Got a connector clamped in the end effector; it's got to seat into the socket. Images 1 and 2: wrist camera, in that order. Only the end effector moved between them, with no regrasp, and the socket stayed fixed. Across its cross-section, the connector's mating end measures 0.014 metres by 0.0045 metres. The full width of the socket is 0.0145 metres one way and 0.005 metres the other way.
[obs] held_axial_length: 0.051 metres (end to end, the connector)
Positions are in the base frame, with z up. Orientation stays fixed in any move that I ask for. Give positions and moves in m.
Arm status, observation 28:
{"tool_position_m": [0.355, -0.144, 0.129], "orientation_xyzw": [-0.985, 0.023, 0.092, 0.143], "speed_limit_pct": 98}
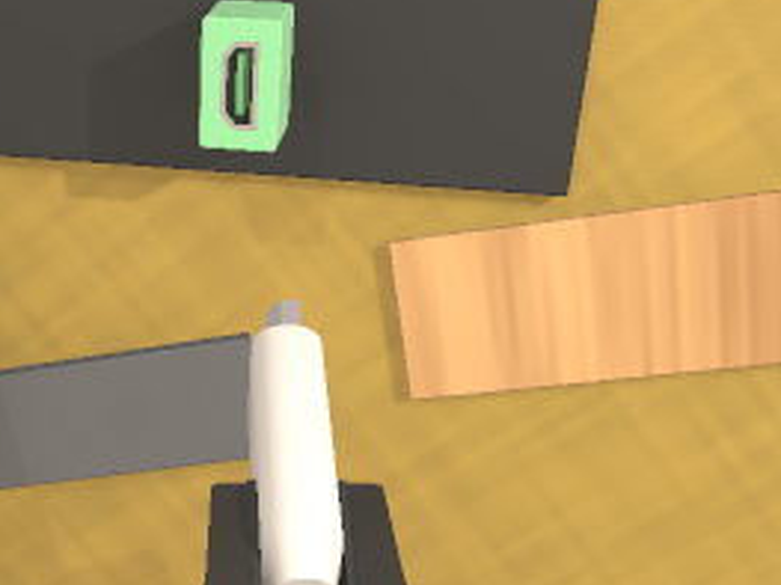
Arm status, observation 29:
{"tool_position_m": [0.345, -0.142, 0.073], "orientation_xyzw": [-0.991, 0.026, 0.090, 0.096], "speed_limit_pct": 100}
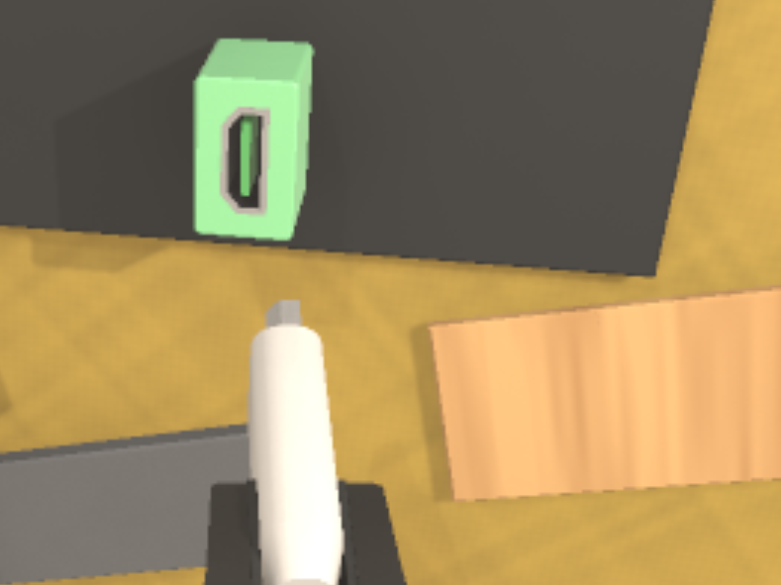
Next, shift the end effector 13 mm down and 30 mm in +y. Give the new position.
[0.345, -0.112, 0.060]
